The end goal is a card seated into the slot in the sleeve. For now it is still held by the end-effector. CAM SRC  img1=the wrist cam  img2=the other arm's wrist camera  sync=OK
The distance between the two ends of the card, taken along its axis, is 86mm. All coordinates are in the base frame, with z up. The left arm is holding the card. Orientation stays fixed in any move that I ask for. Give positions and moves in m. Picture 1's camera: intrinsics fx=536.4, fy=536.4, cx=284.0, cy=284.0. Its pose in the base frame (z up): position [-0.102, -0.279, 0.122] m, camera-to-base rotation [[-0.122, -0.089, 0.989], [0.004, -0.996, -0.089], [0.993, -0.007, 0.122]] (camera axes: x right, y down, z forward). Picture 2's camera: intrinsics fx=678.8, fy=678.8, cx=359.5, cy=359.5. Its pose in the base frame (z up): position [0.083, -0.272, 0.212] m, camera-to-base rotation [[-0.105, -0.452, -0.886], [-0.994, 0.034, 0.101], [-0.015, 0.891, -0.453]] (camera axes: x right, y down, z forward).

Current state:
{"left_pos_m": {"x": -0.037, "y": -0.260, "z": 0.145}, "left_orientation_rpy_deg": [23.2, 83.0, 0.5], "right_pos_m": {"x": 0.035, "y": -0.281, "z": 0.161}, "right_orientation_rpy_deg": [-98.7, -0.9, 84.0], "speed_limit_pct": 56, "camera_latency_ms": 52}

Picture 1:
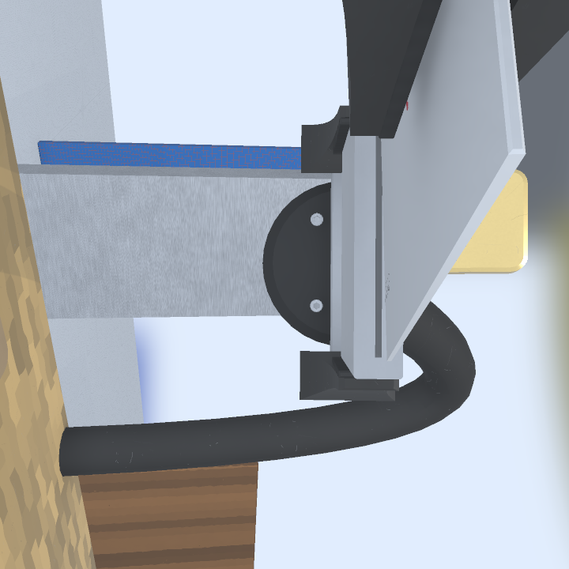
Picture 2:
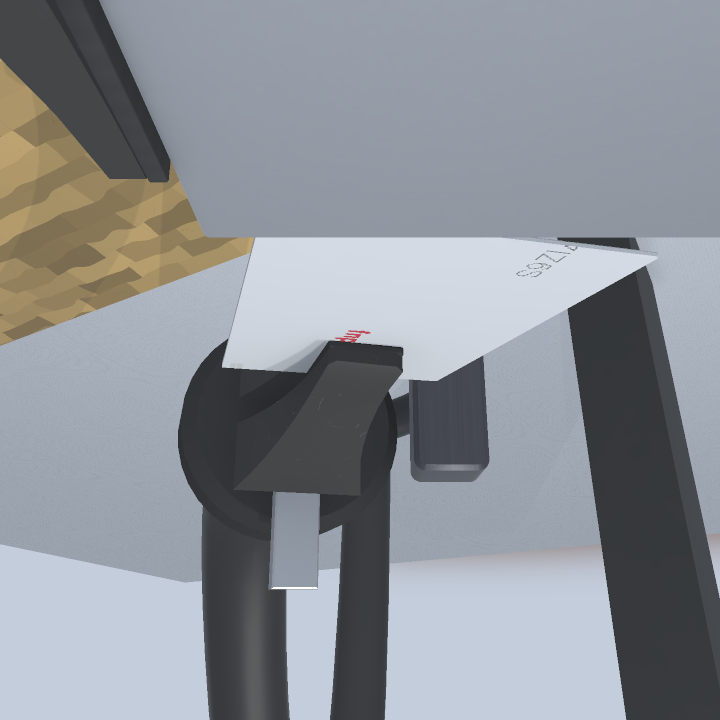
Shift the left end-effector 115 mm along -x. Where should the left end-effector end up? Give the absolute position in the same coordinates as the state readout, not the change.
{"x": -0.152, "y": -0.260, "z": 0.145}
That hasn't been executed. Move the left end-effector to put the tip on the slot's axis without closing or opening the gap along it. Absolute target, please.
{"x": -0.037, "y": -0.260, "z": 0.145}
